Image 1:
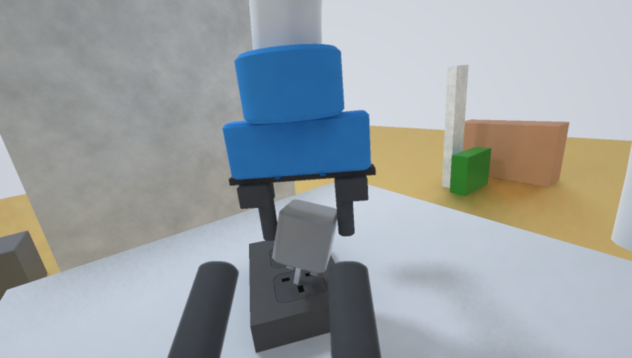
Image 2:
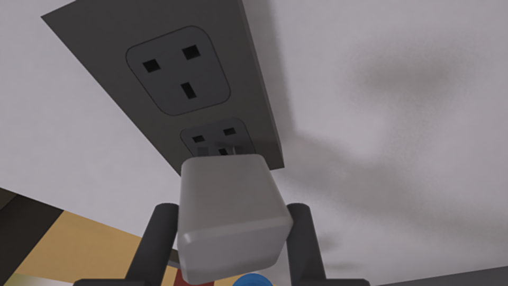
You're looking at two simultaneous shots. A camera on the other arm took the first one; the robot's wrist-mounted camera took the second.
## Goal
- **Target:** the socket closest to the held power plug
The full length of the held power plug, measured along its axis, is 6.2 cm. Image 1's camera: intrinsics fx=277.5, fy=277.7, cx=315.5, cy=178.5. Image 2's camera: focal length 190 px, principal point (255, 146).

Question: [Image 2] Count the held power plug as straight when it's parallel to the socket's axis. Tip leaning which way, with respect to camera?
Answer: Away from the camera.
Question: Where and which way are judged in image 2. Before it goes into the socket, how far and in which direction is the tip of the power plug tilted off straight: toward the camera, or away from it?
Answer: 9° away from the camera
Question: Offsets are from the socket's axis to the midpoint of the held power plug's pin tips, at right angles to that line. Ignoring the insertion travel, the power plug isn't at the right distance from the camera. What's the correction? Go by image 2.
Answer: Bring it closer to the camera.
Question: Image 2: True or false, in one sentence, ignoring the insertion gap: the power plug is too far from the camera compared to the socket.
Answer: True, it is too far from the camera.
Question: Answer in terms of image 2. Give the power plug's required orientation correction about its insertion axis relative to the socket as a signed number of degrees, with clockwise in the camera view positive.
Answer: -25°
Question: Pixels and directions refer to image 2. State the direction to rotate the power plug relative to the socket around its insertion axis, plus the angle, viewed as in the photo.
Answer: counterclockwise, 25°
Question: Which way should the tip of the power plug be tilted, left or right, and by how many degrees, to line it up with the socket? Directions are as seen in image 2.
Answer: Right, 13 degrees
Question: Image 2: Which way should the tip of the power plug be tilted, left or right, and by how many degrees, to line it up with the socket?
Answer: Right, 13 degrees
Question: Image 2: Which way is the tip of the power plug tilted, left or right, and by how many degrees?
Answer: Left, 13 degrees
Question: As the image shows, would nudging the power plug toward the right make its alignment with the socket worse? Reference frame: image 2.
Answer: Yes
